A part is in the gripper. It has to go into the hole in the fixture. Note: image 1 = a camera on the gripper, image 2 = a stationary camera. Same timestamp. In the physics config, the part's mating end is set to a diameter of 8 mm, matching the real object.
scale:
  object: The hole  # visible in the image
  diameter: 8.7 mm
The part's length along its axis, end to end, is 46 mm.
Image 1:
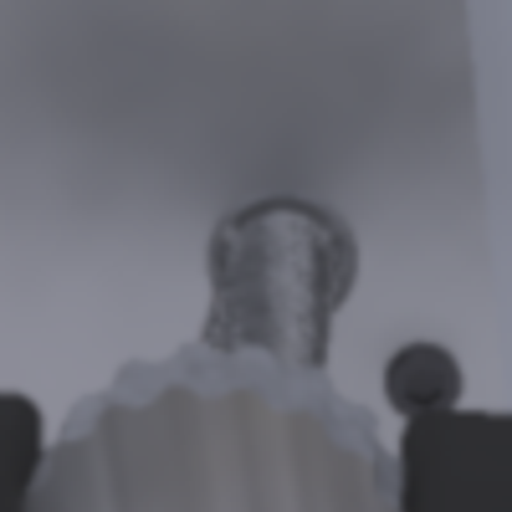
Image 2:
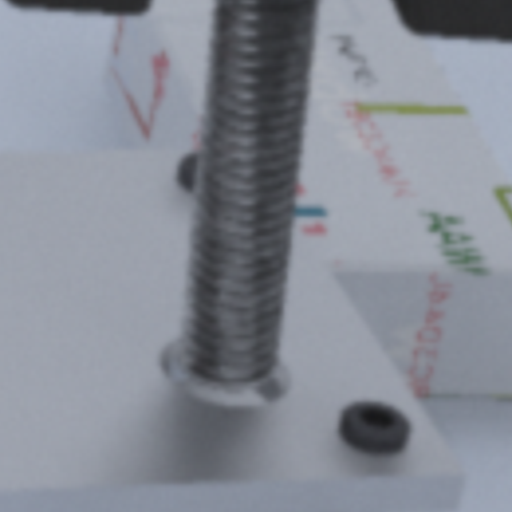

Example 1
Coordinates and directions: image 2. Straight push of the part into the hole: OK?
No. Tilt the part's tail end 4.4° to the right and 2.3° further from the camera, pivoting on its leading end. Then push it straight in.
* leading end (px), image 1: [282, 265]
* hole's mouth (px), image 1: [282, 261]
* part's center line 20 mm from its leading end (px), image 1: [257, 373]
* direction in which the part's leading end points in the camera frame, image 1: [0.11, -0.34, 0.93]
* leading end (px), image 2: [226, 365]
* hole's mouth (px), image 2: [225, 369]
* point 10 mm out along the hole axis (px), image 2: [247, 261]
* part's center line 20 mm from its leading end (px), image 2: [250, 148]
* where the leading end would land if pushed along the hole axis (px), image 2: [225, 370]
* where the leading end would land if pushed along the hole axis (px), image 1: [282, 263]
